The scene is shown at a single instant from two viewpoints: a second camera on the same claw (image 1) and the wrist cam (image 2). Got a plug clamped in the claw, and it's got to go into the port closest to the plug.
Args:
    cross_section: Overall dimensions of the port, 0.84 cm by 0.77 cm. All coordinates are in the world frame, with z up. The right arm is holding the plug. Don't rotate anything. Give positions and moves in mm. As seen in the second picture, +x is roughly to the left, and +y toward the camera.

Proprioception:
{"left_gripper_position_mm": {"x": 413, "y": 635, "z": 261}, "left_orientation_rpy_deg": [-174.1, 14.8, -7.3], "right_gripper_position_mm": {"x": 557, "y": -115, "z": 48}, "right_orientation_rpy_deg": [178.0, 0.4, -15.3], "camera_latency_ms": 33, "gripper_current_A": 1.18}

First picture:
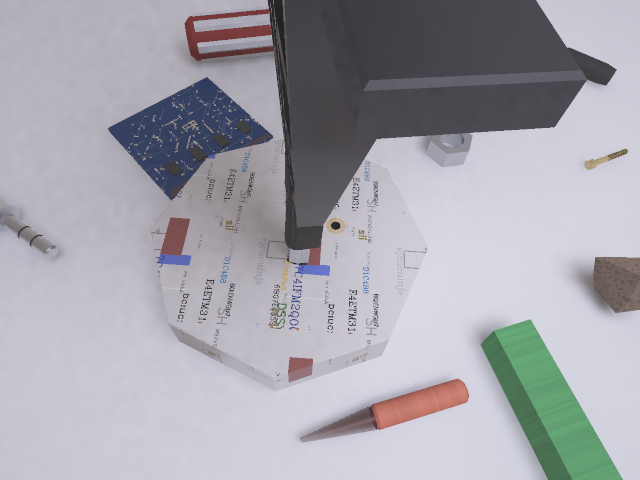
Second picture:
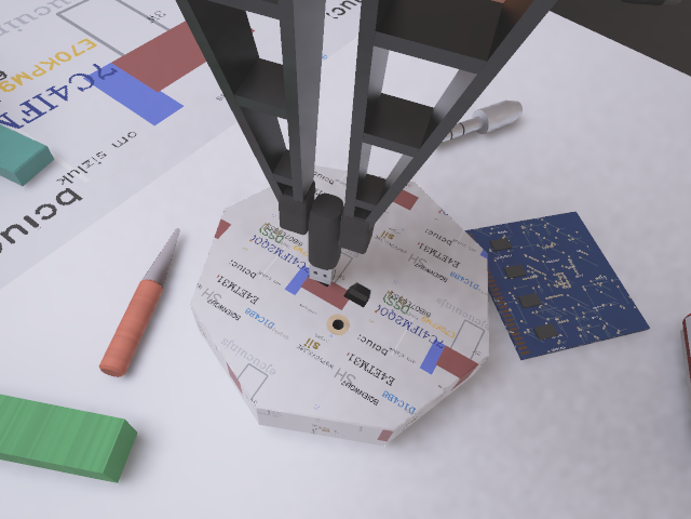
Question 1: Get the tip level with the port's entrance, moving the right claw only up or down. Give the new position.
{"x": 557, "y": -115, "z": 48}

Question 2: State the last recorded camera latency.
33 ms
